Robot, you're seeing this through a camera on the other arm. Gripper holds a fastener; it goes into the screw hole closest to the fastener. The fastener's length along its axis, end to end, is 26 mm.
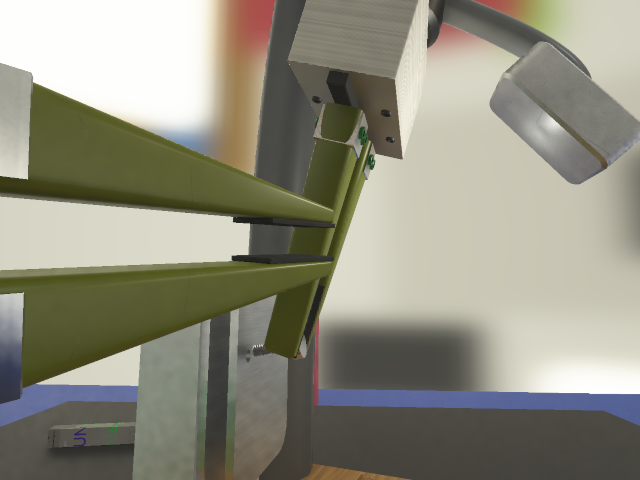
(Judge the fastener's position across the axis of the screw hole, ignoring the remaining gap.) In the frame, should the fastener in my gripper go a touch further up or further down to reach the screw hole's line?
down
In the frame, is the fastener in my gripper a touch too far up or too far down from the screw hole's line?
up
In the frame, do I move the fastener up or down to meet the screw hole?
down
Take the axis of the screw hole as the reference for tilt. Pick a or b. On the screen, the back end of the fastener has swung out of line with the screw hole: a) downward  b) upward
b
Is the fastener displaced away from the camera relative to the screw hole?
Yes
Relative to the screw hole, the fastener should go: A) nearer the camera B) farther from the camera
A
